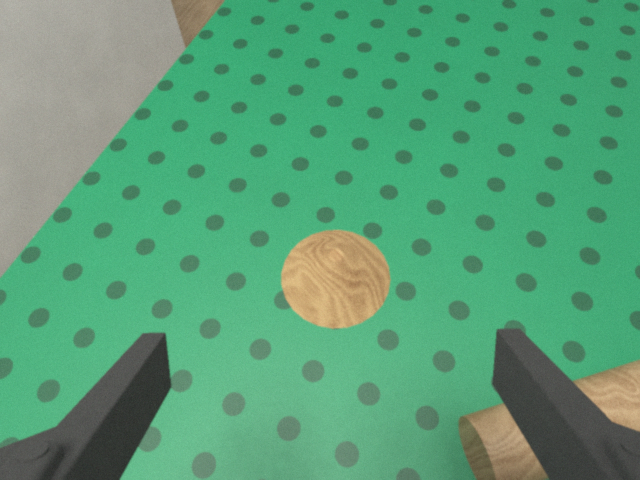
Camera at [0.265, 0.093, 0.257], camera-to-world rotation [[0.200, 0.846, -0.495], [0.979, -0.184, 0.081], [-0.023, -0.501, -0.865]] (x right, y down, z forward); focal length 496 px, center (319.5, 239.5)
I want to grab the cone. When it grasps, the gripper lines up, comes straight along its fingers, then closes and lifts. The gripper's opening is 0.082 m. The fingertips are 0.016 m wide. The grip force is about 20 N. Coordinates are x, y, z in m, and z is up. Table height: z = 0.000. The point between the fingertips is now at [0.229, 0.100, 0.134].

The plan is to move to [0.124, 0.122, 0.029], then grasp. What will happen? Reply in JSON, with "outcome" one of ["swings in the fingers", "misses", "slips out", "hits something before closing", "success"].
{"outcome": "misses"}

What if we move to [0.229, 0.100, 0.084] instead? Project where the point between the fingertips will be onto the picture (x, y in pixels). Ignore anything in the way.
[331, 402]

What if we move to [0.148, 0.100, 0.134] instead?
[281, 125]

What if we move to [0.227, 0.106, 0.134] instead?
[351, 346]

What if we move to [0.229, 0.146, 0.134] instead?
[503, 323]

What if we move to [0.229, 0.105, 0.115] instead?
[349, 374]

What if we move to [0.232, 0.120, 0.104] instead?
[397, 384]

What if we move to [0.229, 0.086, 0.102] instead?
[287, 398]
